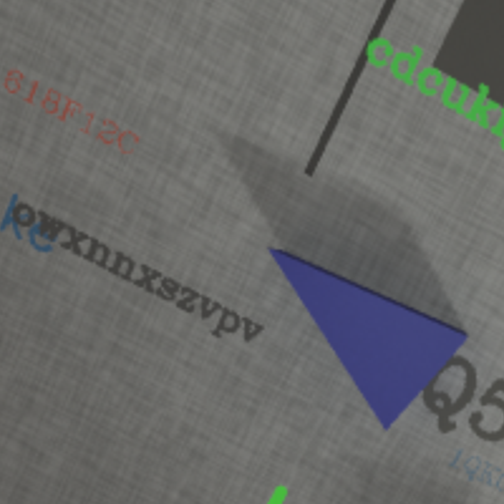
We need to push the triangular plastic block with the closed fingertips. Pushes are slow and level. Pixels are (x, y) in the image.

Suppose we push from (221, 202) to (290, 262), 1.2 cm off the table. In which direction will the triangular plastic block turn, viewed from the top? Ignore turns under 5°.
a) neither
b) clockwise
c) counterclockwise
a
